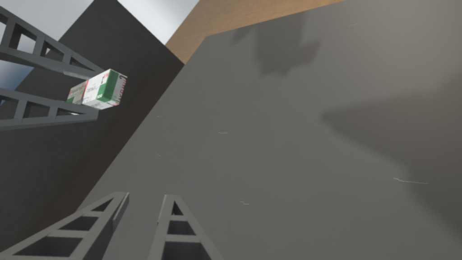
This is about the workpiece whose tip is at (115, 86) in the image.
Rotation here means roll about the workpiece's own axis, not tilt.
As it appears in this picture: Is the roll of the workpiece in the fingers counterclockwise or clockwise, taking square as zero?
Clockwise
